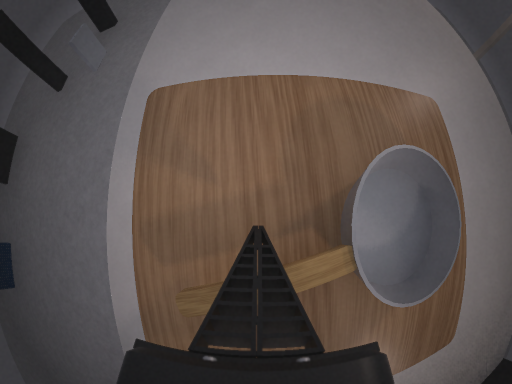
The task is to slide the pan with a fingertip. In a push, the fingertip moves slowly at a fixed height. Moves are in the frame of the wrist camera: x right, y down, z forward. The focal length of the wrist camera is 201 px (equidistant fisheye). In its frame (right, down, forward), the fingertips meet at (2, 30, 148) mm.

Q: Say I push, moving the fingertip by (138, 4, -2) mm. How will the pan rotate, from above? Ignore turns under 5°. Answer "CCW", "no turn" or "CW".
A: no turn
